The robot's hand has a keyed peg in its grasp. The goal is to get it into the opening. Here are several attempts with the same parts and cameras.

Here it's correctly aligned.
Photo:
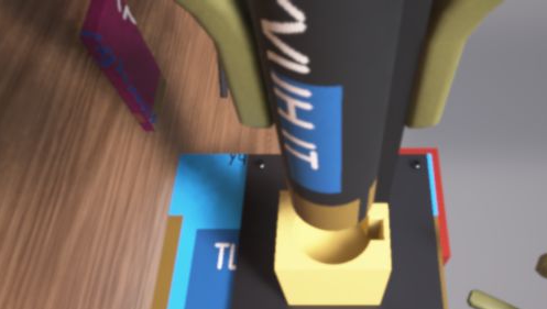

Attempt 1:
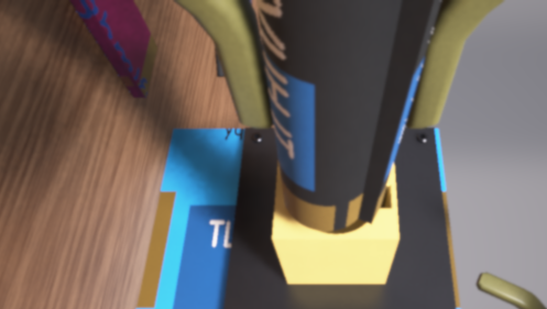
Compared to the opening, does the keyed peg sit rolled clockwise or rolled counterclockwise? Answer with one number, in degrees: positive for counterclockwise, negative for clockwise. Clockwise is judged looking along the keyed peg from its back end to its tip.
-25
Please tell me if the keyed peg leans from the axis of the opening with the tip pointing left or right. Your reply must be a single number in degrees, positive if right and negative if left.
-3
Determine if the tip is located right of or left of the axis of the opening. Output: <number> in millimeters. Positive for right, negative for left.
-2.7
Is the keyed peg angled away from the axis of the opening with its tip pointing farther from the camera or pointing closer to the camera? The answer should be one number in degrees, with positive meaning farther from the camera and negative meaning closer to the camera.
0
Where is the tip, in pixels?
(325, 194)

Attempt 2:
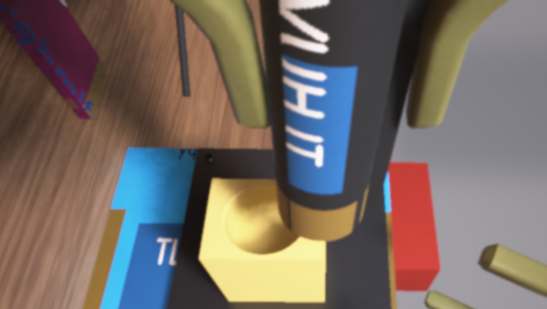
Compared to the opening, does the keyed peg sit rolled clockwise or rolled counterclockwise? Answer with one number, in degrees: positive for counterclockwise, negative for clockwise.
9
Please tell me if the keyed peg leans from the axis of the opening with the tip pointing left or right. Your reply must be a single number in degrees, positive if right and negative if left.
-4
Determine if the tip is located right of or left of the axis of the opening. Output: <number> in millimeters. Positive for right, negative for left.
14.8
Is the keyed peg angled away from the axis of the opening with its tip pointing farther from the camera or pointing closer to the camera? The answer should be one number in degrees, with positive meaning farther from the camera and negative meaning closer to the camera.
-5
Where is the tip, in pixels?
(321, 206)

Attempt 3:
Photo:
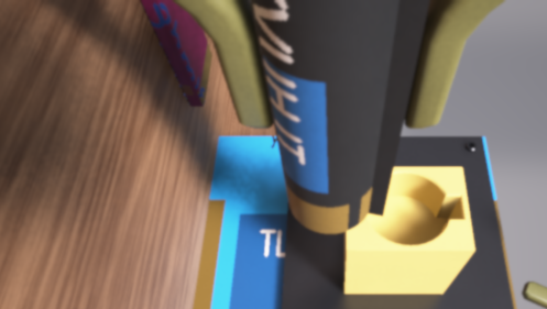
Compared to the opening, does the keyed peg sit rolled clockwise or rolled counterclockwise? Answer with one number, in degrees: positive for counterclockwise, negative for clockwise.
-13
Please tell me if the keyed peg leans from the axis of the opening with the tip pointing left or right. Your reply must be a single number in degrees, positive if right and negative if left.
0
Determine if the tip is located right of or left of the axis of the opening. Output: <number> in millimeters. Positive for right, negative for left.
-19.8
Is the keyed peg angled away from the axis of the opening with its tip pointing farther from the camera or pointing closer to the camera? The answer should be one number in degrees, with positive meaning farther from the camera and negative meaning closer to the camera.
-1
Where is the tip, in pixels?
(330, 197)

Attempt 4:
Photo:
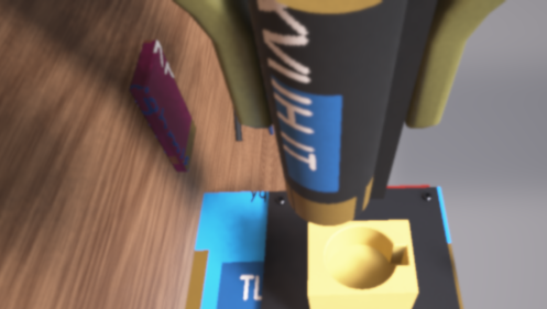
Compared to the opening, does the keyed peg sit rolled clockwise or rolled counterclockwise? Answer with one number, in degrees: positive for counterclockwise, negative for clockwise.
-2
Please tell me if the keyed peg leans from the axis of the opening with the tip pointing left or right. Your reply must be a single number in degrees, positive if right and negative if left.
-2
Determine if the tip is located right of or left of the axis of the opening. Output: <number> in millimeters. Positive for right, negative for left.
-9.4
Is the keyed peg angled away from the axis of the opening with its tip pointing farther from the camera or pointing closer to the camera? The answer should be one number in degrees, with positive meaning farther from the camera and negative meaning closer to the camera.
9
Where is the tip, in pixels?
(328, 188)

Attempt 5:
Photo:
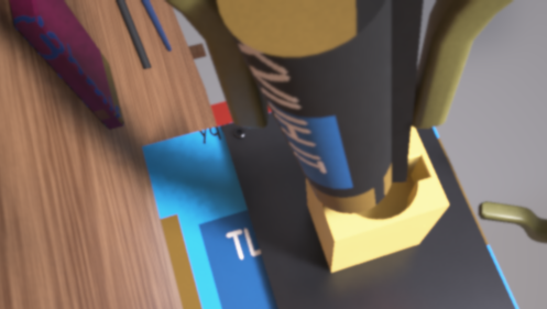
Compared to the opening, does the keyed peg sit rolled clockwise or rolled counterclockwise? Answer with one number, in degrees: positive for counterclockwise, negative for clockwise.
-19
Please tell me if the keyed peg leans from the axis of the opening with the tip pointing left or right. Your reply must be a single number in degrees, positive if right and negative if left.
9
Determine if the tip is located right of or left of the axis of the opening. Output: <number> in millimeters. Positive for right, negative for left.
-6.7
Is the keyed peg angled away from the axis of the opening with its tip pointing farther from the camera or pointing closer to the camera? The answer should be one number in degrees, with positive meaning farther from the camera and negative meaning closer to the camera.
6
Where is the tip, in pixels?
(350, 174)

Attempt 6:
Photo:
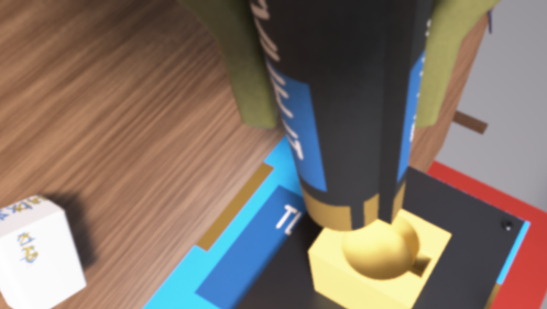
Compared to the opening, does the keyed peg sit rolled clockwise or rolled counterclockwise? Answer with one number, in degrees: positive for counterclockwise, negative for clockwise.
2
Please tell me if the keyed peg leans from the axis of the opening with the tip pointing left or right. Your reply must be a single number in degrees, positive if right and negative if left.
4
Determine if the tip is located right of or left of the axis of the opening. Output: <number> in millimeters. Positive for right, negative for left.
-10.6
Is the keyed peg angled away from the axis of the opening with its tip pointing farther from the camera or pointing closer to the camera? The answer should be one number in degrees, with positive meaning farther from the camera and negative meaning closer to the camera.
0
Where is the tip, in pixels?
(346, 195)

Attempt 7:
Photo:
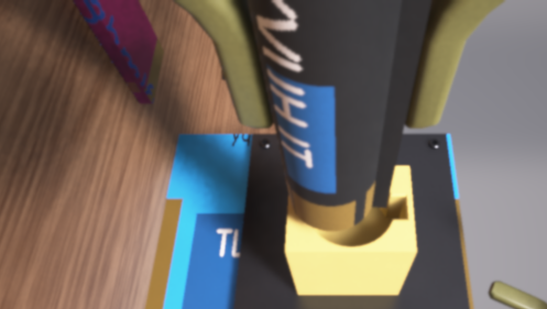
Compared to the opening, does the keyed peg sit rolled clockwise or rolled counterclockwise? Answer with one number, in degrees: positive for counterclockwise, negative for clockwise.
-5
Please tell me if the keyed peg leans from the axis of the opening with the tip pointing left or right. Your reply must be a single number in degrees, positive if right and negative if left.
0
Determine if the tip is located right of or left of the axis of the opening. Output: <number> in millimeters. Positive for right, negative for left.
-4.7
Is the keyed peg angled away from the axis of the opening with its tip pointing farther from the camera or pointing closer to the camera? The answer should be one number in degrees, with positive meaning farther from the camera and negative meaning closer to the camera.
0
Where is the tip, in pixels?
(331, 194)
